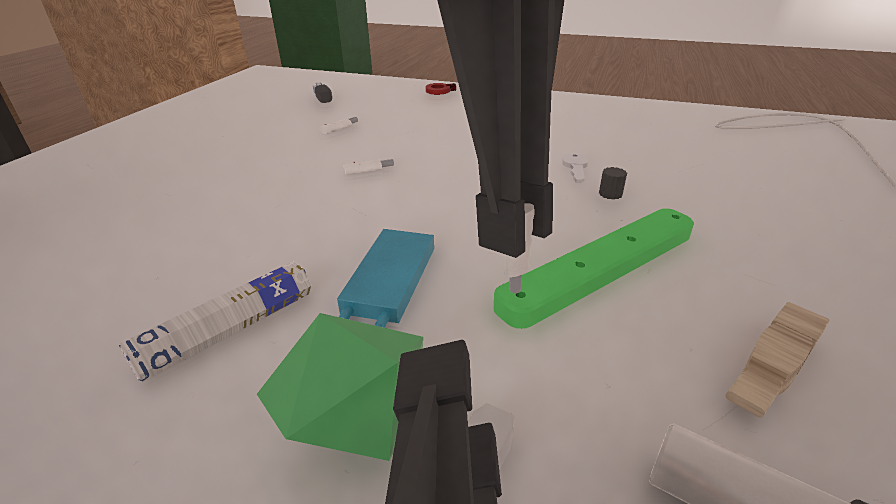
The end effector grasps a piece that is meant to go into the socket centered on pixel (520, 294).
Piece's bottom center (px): (515, 290)
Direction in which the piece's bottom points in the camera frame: [0.02, 0.82, 0.58]
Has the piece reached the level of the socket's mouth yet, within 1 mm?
No
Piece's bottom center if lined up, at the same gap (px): (524, 251)
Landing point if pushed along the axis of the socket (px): (511, 335)
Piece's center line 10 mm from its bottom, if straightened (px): (517, 268)
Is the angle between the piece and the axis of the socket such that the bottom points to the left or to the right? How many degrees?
0°
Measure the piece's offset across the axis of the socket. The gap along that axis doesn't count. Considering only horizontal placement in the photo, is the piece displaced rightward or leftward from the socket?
It's displaced leftward.
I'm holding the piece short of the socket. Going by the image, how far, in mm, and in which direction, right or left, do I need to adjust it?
2.4 mm, right
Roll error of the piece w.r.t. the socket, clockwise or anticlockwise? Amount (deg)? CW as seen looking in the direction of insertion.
Hard to tell from this view: probably between 26° clockwise and 9° anticlockwise. I'd look again from closer, or from another side.
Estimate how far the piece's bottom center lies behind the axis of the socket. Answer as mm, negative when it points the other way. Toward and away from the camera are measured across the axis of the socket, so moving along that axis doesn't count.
-26.8
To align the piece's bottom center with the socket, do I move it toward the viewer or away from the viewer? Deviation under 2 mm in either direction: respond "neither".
Away
